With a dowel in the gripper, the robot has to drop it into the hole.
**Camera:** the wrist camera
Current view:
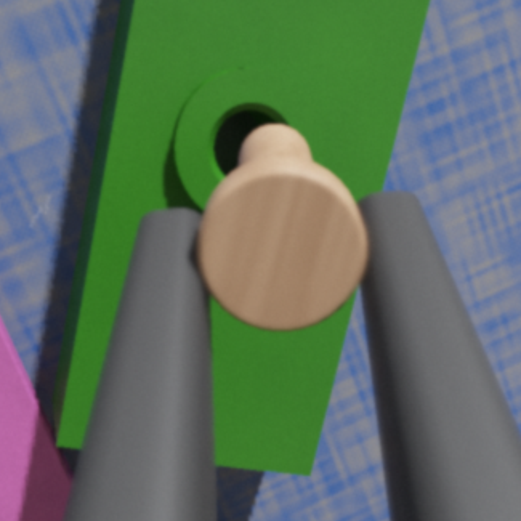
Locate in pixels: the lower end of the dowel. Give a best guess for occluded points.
[274, 159]
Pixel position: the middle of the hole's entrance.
[251, 149]
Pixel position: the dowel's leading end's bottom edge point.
[274, 184]
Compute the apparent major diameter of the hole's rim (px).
77
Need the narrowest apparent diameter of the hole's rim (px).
73
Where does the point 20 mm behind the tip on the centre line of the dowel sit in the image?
[277, 189]
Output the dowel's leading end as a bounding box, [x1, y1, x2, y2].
[249, 133, 300, 184]
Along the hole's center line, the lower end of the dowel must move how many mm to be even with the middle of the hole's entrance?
Can't tell exactly when looking along the axis: about 12 to 30 mm. A look from the side would help.
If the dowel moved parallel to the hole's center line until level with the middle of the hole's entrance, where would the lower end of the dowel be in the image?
[249, 150]
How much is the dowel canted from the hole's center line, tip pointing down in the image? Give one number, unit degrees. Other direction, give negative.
-6
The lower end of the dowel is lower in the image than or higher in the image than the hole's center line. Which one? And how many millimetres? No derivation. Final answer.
0.2 mm lower
